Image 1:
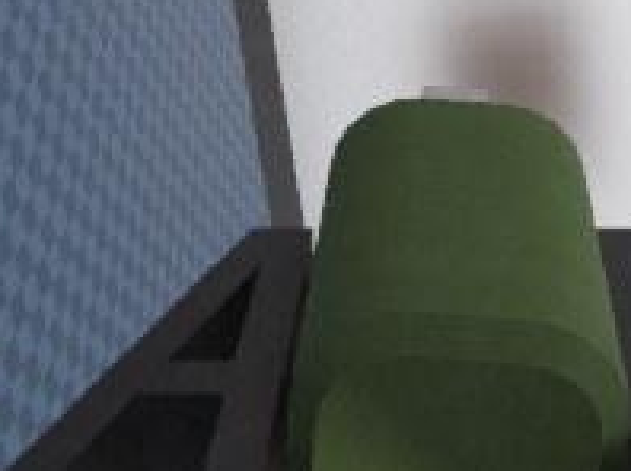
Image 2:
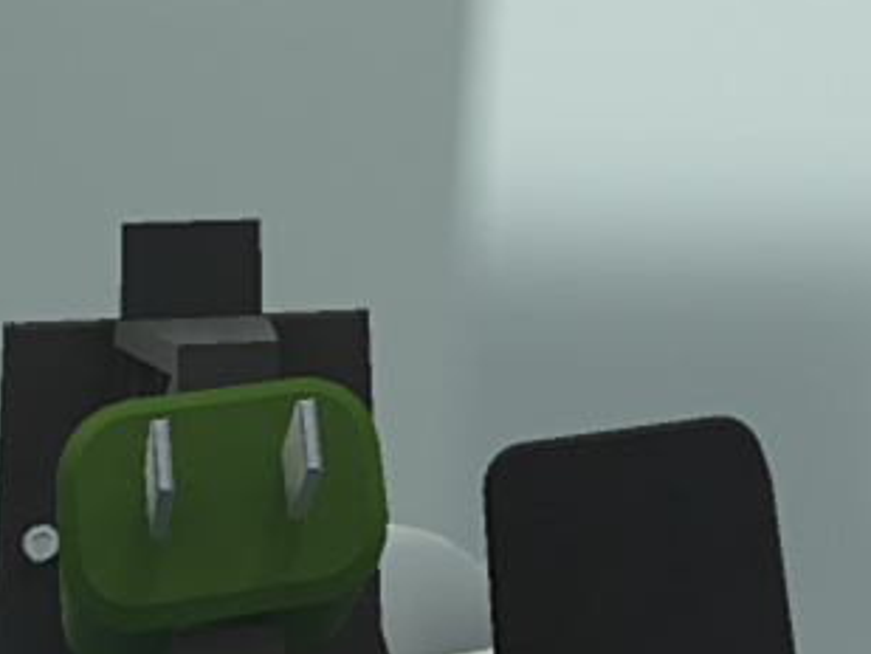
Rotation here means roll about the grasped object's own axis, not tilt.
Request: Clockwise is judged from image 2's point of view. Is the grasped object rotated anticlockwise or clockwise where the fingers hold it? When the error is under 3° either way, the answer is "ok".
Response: Anticlockwise
